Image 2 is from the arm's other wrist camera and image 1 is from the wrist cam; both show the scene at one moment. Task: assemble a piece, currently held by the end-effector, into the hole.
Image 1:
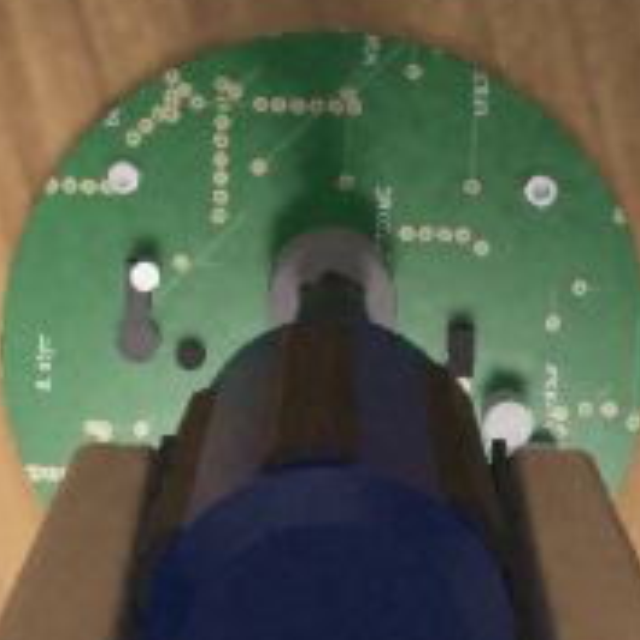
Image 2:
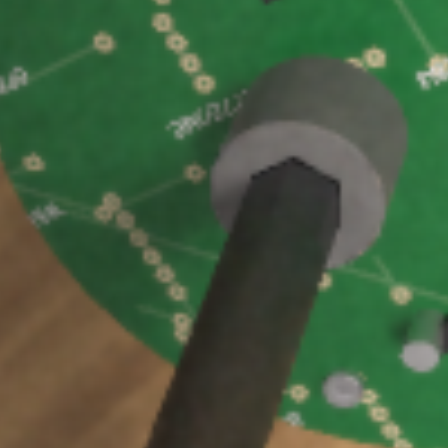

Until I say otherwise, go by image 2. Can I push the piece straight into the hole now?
Yes. It's lined up and straight, so slide it straight in.

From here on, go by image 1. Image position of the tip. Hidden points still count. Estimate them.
[332, 308]

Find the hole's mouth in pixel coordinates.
[331, 307]

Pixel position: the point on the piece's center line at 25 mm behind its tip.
[332, 354]

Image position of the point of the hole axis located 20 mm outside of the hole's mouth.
[332, 342]

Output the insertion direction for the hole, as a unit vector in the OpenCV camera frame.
[0.01, -0.17, 0.99]

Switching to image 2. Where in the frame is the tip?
[295, 200]

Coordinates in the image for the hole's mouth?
[295, 200]

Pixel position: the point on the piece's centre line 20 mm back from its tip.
[250, 324]

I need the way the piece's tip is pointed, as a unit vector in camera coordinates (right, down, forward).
[0.28, -0.64, 0.72]

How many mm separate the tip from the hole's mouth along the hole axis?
0.2 mm

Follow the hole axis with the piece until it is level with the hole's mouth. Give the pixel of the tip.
[296, 199]

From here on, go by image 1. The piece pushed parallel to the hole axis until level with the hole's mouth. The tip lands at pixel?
[332, 308]

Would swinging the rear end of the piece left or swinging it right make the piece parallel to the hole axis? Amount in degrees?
0°
